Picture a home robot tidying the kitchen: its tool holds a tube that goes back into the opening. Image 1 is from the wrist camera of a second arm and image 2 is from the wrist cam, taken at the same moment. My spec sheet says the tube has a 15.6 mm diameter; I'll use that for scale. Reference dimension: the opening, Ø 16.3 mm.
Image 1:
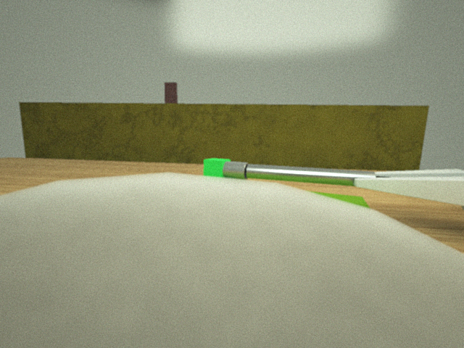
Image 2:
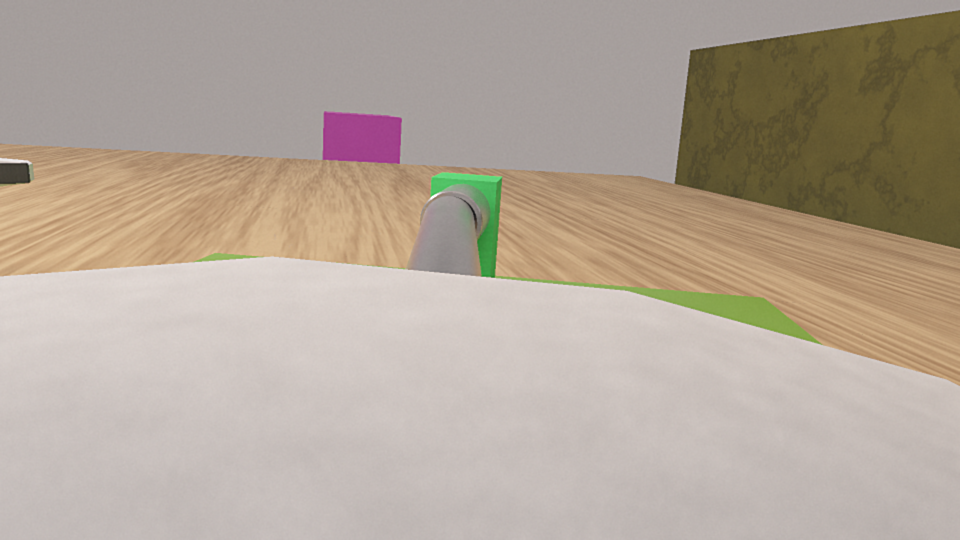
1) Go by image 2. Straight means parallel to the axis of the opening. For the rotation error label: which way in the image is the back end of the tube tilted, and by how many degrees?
Right, 8°
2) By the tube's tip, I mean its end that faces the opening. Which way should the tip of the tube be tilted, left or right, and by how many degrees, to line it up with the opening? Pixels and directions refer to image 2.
Right, 8 degrees
